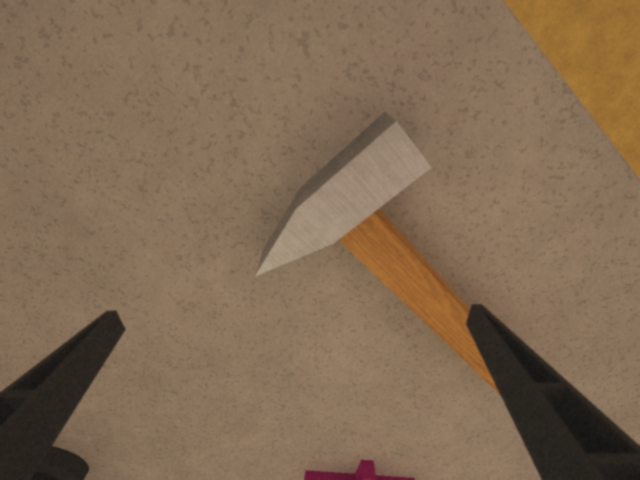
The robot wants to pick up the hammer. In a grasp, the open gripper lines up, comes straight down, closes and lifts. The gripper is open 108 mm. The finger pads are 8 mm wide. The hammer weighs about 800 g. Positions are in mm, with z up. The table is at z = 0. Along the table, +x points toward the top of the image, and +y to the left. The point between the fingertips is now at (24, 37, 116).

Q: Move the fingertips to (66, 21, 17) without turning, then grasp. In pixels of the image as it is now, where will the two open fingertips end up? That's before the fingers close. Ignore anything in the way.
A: (232, 122) and (439, 117)

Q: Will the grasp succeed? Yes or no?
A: No

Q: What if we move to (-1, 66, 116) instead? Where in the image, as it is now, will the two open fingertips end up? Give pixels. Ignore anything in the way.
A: (64, 371) and (368, 366)

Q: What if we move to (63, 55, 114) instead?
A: (3, 202) and (432, 192)

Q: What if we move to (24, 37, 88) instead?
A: (161, 267) and (438, 261)

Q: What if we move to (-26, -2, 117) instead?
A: (261, 414) and (538, 410)
